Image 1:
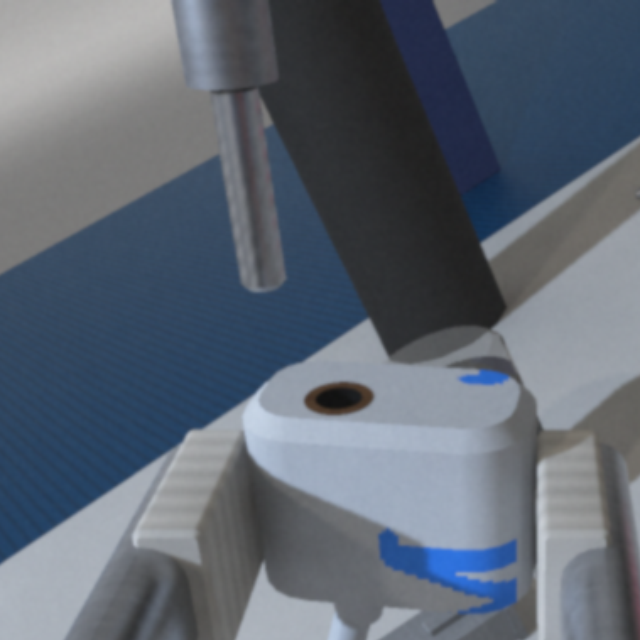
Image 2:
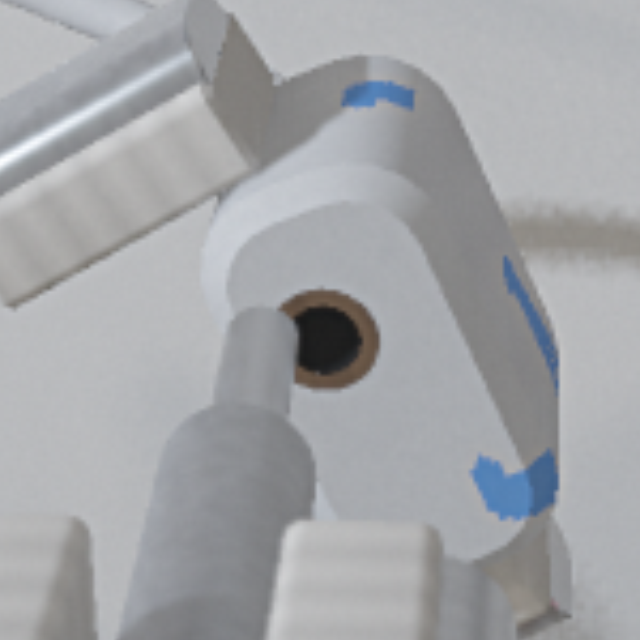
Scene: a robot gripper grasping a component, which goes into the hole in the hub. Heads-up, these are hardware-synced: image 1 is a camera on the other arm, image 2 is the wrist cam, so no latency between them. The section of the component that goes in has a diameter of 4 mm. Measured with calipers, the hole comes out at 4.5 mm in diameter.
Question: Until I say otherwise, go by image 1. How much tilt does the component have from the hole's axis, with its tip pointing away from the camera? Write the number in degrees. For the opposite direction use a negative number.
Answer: -3

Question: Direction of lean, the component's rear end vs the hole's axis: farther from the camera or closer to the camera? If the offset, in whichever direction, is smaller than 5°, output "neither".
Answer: neither

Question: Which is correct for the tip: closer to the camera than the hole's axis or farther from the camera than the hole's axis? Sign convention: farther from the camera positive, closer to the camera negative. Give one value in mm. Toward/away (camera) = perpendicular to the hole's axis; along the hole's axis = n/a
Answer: 2.0

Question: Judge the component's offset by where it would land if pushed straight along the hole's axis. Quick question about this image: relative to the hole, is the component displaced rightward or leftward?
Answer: It's displaced leftward.
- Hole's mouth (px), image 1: [339, 398]
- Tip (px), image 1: [264, 286]
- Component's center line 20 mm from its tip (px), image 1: [228, 56]
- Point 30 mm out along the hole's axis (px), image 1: [307, 74]
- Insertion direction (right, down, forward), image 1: [0.00, 0.87, 0.50]
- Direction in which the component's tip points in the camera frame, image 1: [0.04, 0.89, 0.45]
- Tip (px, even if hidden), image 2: [262, 336]
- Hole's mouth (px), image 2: [323, 340]
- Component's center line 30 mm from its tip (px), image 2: [217, 588]
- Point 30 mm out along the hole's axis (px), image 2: [280, 602]
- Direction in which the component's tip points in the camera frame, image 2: [-0.03, -0.43, 0.90]
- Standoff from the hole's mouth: 11.1 mm
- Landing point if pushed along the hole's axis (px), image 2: [280, 254]
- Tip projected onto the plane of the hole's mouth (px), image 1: [278, 394]

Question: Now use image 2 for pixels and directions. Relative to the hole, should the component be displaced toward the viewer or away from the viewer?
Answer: Away from the viewer
